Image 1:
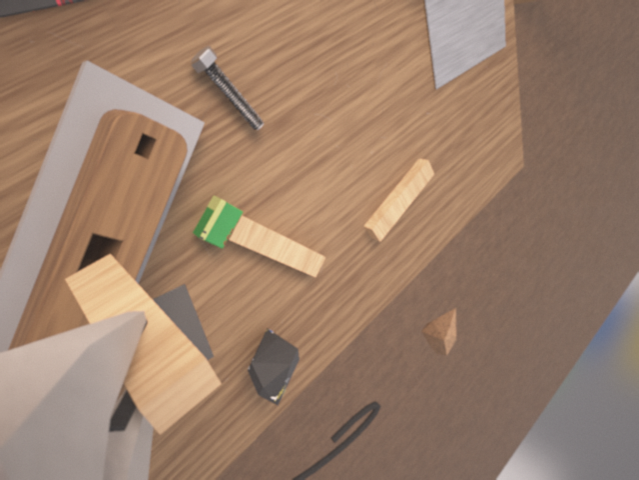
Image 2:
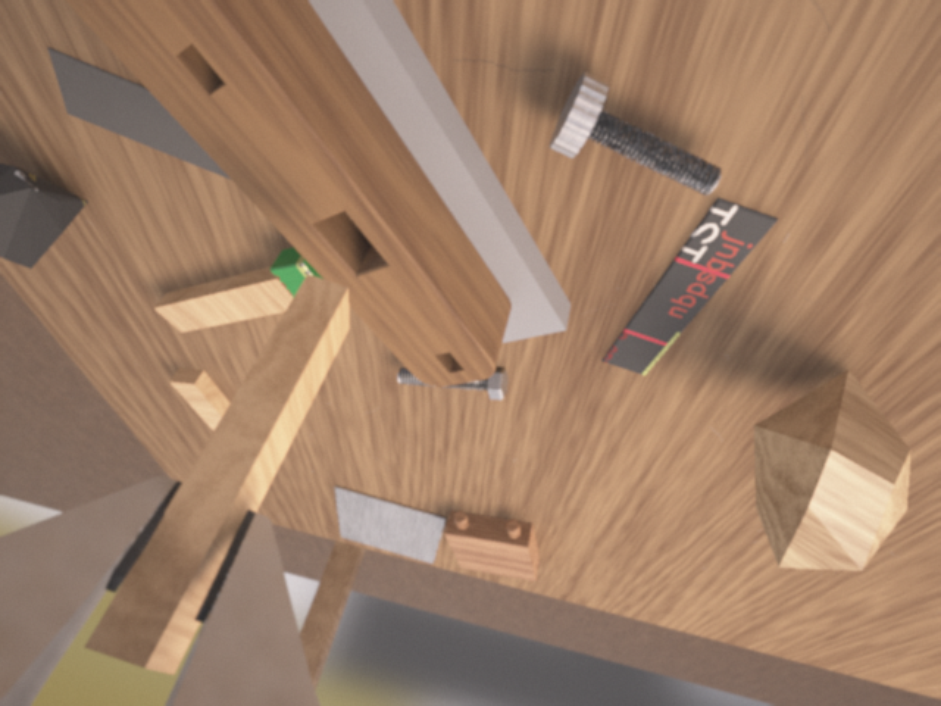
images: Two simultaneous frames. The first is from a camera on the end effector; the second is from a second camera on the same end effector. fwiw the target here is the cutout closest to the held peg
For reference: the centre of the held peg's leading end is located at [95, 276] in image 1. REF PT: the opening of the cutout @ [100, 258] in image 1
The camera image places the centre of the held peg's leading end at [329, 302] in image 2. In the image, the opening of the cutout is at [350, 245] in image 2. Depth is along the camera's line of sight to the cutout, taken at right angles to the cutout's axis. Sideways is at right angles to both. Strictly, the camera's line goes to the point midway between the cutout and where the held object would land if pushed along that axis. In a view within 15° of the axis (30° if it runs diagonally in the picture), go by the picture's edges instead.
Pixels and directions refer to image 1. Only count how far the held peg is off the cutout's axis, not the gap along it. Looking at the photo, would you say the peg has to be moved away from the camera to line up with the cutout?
Yes
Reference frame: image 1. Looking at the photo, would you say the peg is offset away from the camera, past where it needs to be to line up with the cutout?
No
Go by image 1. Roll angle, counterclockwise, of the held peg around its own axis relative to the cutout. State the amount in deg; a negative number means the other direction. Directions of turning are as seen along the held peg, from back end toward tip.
-42
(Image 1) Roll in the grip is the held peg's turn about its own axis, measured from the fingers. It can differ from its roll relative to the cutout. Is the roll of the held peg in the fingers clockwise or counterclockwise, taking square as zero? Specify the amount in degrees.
17 degrees counterclockwise
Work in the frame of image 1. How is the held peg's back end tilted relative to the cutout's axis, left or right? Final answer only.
right
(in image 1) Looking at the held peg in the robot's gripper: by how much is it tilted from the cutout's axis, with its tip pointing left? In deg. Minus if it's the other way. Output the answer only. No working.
4
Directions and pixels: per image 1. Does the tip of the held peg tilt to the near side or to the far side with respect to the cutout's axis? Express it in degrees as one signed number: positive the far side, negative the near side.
-1
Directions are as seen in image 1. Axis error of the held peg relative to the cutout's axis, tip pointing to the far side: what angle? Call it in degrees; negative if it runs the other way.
-1
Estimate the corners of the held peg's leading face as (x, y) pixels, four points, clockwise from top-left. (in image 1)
[65, 279], [110, 254], [123, 273], [80, 299]
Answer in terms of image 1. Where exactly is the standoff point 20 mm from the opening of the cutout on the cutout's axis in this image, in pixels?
[109, 275]
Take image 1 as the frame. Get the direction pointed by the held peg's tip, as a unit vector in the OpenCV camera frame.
[-0.66, -0.28, 0.70]
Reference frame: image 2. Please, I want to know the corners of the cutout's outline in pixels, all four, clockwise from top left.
[311, 225], [343, 211], [387, 265], [355, 275]
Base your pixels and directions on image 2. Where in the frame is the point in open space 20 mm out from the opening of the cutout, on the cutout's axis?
[320, 297]
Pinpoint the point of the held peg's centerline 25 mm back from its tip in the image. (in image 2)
[282, 389]
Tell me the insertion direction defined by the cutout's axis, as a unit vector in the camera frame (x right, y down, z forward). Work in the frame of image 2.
[0.23, -0.76, 0.61]
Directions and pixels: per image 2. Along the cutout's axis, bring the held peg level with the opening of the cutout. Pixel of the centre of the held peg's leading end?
[363, 239]
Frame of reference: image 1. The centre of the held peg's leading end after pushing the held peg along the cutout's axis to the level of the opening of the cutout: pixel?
[85, 255]
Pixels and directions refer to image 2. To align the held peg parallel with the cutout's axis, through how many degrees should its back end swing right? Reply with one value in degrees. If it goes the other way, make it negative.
0
